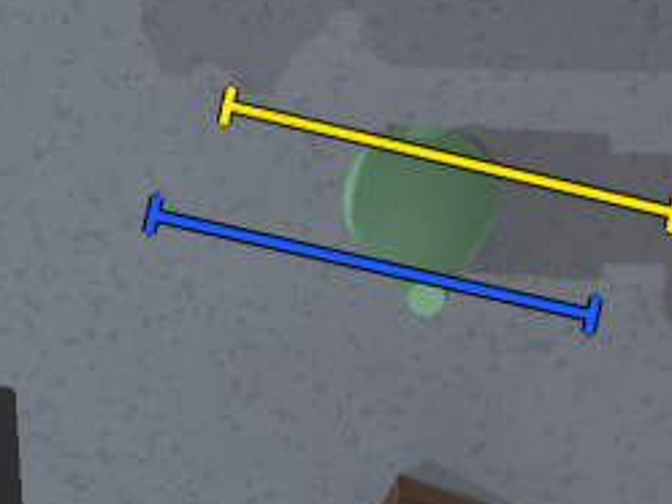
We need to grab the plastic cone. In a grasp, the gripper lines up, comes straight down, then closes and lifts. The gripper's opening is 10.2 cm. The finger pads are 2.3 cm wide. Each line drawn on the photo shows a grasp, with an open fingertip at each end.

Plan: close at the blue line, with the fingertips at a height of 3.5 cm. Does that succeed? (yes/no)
yes
